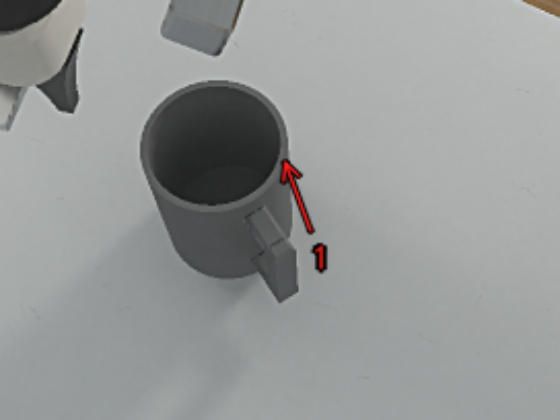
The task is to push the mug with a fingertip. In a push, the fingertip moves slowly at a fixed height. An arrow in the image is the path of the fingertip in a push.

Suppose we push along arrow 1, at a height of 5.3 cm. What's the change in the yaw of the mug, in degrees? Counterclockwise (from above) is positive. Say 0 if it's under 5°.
36
